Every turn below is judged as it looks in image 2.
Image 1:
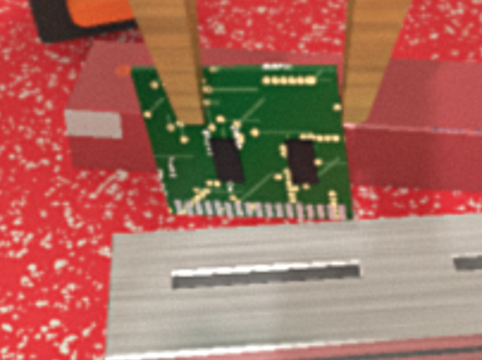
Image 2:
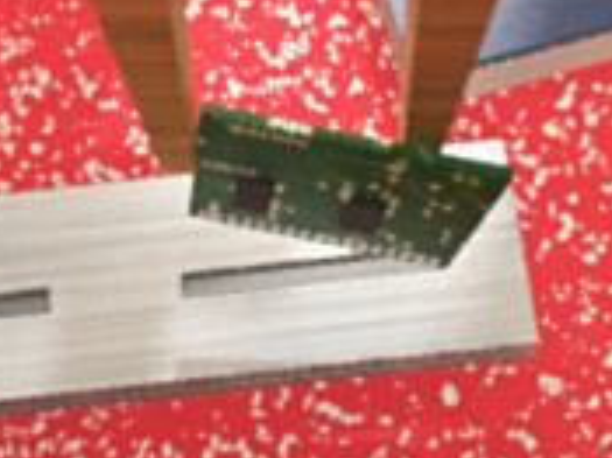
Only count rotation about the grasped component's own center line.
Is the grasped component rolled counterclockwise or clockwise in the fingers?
Clockwise
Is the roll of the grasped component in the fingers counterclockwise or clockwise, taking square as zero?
Clockwise
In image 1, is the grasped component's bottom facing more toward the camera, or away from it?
Away
